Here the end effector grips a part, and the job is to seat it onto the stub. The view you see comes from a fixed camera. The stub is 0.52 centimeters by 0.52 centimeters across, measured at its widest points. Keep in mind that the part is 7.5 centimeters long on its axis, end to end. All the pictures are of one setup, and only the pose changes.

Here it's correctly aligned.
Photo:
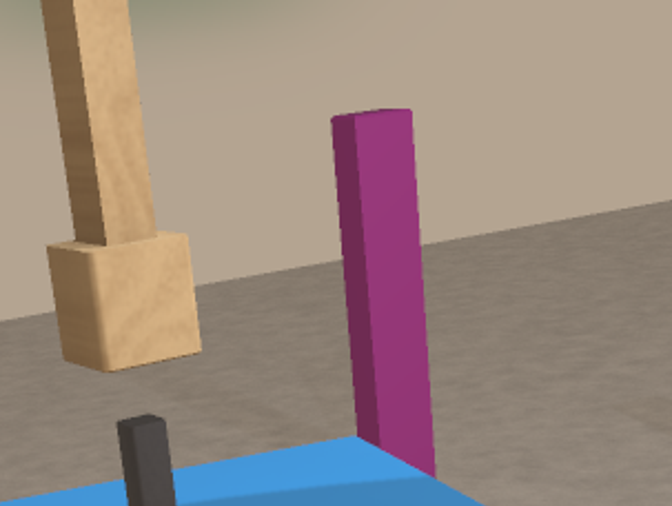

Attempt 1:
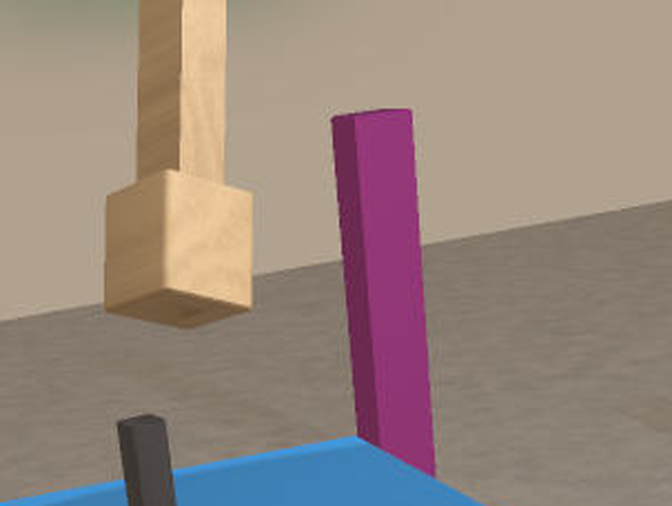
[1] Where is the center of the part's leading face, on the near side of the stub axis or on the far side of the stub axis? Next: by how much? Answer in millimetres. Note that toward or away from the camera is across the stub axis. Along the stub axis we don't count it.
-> 2 mm to the near side
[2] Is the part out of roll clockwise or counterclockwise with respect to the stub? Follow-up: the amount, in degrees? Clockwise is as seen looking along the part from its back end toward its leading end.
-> 10.2° counterclockwise
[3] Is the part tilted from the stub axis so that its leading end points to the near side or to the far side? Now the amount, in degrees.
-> 24.3° to the near side
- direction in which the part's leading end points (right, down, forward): [-0.01, 1.00, -0.04]
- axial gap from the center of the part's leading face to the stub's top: 14 mm

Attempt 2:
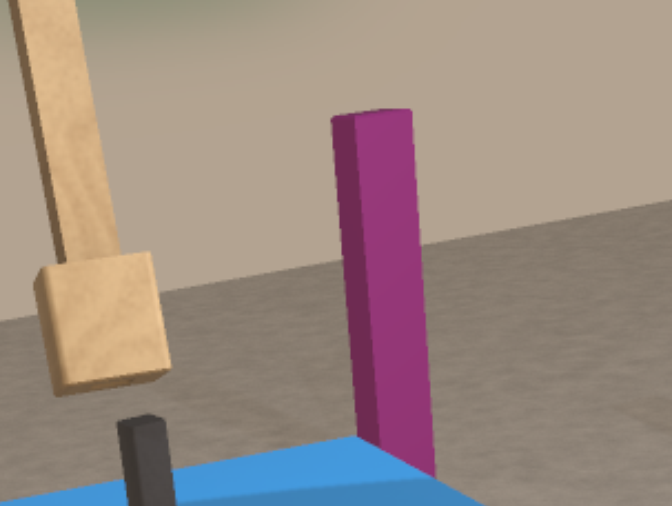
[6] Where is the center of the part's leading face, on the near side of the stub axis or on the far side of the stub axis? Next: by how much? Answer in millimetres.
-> 1 mm to the near side
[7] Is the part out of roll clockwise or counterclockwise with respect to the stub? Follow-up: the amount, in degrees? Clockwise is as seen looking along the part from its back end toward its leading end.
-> 15.0° clockwise
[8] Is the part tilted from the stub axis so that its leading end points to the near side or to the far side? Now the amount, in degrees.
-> 16.3° to the near side
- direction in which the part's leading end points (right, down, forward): [0.17, 0.98, 0.10]
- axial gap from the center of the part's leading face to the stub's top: 6 mm

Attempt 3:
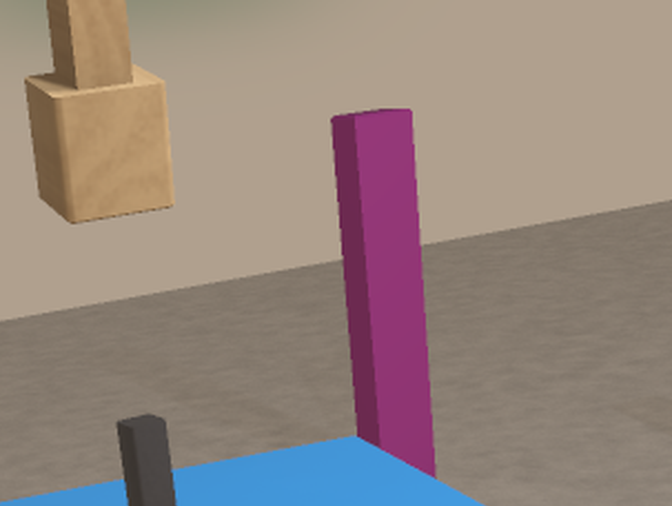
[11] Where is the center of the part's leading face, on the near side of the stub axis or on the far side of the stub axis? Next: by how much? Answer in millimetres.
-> 2 mm to the far side
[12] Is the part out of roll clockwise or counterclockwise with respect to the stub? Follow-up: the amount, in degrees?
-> 8.5° clockwise
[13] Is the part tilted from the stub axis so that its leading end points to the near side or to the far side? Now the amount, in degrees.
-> 10.1° to the far side
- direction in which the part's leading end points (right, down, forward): [0.05, 0.85, 0.53]
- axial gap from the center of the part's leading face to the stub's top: 28 mm

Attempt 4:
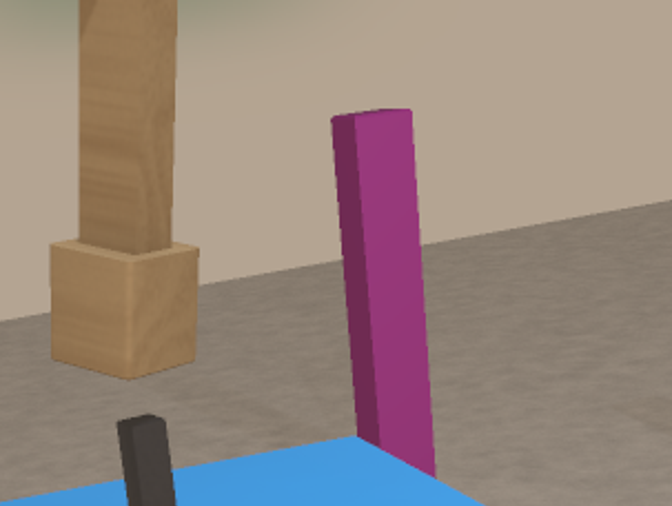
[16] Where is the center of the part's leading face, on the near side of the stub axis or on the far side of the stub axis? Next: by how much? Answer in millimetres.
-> 3 mm to the far side
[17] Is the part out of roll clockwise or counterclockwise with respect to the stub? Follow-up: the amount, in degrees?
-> 22.6° counterclockwise
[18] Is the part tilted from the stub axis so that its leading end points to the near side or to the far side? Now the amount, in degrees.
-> 4.8° to the far side
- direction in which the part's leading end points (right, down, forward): [-0.05, 0.90, 0.44]
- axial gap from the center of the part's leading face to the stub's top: 8 mm
